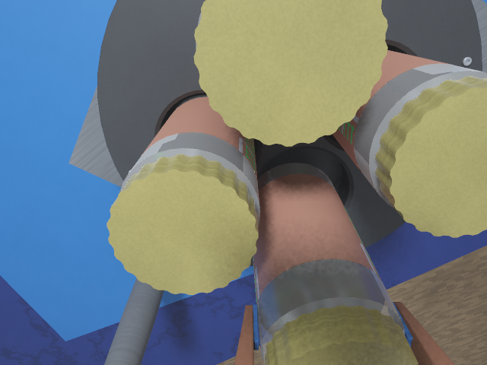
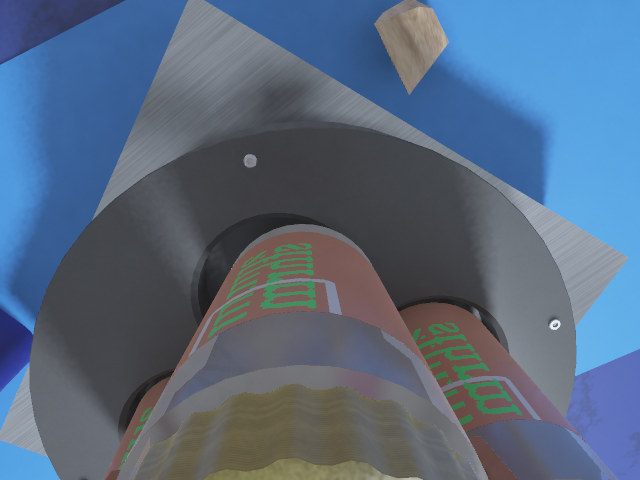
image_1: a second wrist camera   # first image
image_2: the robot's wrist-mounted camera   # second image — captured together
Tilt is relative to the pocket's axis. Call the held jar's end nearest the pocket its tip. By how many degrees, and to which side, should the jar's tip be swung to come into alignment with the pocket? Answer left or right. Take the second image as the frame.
2 degrees, left
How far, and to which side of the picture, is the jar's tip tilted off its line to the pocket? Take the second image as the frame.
2° to the right
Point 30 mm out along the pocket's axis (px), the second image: [278, 345]
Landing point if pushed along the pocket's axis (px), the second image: [302, 292]
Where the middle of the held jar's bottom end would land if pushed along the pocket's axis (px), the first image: [289, 196]
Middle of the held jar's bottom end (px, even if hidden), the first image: [290, 199]
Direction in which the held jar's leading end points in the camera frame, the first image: [-0.04, -0.51, 0.86]
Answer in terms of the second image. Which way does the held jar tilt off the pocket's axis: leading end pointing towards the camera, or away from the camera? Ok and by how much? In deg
5 degrees away
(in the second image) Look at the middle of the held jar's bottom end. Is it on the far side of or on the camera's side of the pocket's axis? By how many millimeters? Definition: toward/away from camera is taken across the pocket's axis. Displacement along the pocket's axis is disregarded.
1.6 mm to the camera's side
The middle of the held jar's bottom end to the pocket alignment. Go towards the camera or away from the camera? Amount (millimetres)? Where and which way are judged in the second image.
1.6 mm away
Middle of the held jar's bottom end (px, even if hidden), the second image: [302, 297]
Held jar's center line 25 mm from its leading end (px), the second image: [303, 329]
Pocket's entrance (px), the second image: [279, 297]
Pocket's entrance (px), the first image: [303, 193]
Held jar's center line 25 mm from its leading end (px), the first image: [298, 226]
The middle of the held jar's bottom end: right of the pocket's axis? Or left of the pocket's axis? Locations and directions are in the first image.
Left
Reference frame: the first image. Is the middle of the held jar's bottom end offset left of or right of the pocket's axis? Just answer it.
Left
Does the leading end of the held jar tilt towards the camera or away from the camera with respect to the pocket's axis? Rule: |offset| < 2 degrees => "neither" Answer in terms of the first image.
Towards
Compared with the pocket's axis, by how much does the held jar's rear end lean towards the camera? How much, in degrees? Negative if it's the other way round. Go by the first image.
-5
